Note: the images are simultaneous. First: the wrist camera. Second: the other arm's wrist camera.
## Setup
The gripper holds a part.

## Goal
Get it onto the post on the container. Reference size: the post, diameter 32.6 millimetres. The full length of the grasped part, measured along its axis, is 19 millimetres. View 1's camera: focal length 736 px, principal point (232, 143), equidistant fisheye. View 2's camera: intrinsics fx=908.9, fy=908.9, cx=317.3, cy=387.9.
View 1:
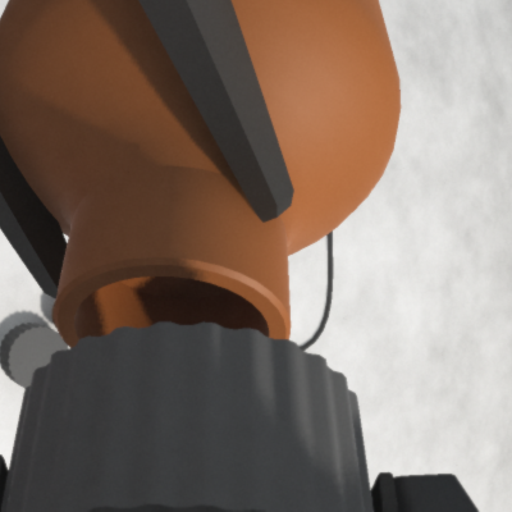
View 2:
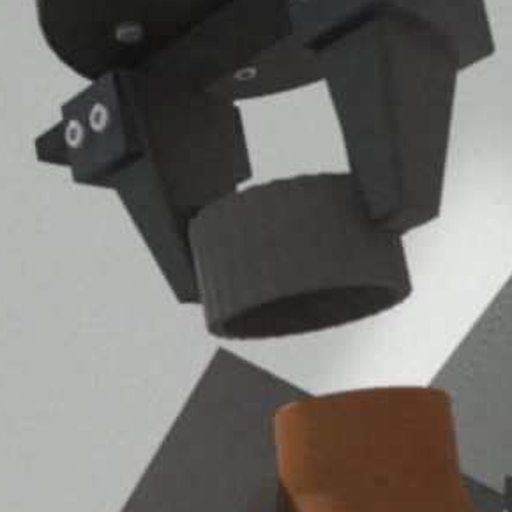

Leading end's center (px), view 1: (190, 427)
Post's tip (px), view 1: (171, 334)
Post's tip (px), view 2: (361, 405)
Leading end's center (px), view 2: (310, 312)
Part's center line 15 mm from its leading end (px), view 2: (294, 235)
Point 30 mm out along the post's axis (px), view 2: (343, 252)
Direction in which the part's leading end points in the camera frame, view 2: [0.19, 0.97, -0.13]
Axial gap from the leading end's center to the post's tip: 17.5 mm
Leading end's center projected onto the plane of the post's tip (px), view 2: (320, 405)
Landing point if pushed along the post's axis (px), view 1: (197, 303)

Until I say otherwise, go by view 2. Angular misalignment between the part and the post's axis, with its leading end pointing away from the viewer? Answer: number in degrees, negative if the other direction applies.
5

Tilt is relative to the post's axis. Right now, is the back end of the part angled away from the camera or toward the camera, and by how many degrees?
Toward the camera, 5 degrees

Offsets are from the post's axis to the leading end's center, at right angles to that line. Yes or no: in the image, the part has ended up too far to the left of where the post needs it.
Yes

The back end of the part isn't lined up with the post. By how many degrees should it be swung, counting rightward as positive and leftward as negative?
+5°

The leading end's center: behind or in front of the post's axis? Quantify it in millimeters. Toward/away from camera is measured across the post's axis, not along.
In front, 4.1 mm

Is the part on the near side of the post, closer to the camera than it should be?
Yes

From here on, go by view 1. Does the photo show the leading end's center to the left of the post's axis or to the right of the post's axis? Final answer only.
Right

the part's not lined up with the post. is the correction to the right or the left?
to the left
